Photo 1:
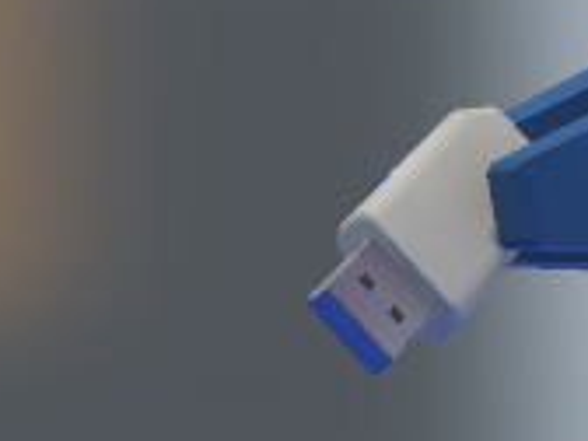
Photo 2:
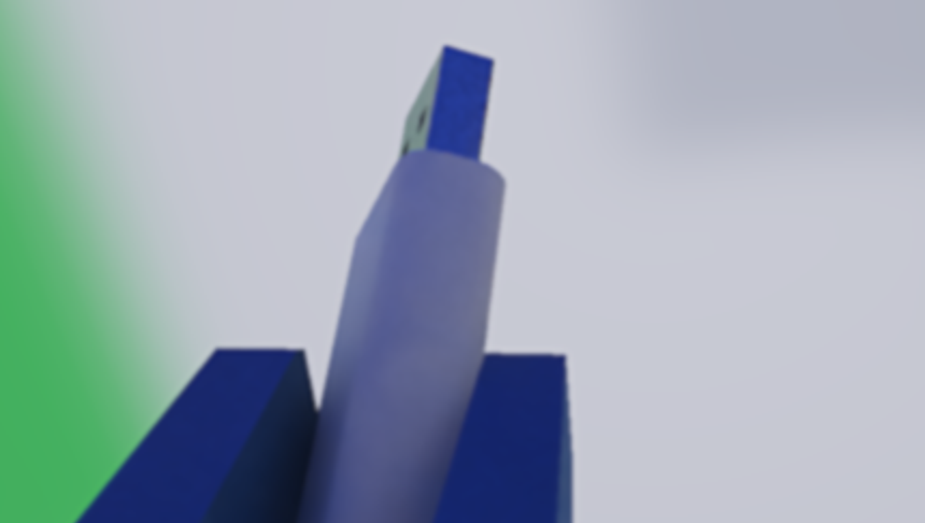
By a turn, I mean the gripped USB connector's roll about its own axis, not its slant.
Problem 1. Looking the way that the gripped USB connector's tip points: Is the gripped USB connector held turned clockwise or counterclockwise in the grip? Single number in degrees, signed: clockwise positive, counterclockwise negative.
26.2

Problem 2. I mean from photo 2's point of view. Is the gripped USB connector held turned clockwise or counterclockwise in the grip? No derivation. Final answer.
Clockwise

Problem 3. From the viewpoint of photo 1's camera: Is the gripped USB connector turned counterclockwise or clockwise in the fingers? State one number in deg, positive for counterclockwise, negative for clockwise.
26.2

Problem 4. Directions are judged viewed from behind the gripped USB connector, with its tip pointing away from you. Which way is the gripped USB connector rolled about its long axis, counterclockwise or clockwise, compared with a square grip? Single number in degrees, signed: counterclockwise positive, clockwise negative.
-26.2
